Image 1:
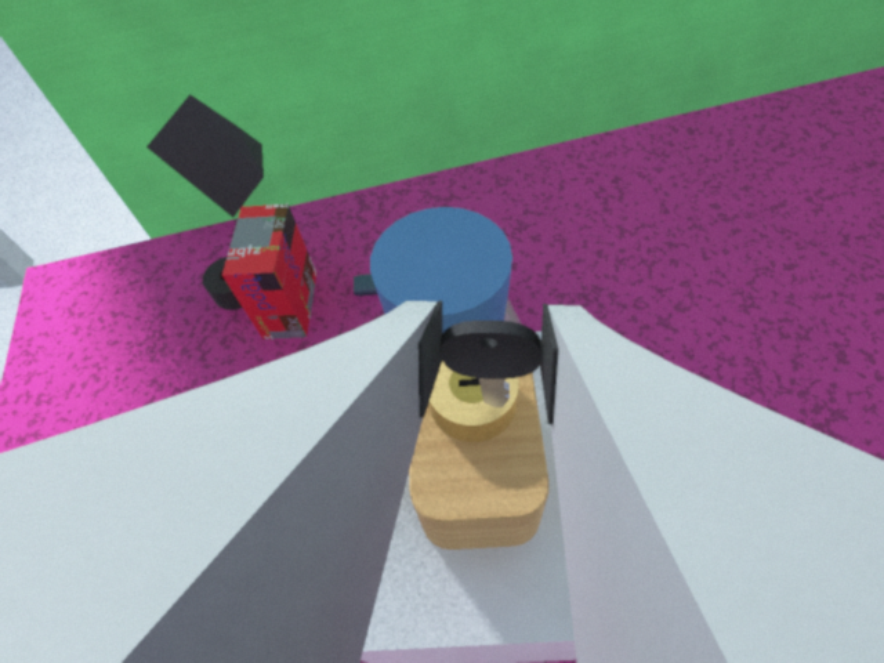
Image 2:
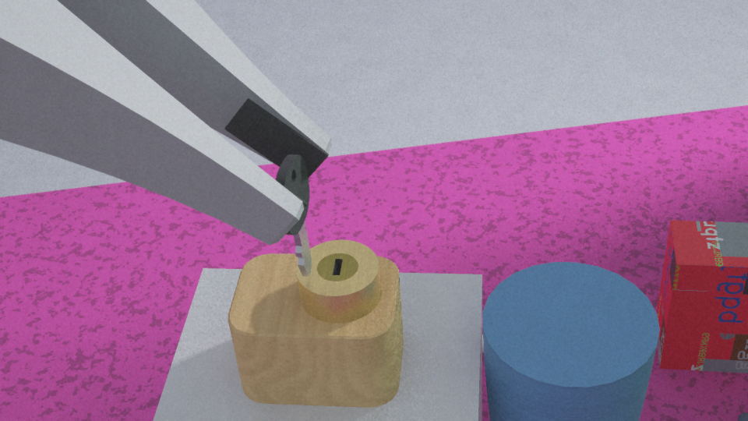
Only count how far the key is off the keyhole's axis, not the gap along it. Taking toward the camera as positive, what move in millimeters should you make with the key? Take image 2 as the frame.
-4.6 mm
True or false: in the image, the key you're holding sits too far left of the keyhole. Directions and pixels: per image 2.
True
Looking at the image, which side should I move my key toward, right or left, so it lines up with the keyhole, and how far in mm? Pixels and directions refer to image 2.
Right, 10.0 mm
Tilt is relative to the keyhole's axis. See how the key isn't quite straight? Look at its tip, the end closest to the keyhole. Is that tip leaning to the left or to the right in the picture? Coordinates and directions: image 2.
Right
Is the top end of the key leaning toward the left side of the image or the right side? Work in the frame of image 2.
Left side
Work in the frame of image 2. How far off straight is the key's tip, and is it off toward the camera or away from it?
5°, toward the camera
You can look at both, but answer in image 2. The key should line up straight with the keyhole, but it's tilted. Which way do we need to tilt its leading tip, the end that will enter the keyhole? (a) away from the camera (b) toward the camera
a
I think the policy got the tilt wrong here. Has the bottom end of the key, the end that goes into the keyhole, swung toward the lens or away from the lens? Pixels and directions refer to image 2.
toward
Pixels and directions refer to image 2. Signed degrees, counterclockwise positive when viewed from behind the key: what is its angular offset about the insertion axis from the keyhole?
-7
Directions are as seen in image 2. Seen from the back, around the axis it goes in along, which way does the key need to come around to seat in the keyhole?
Counterclockwise
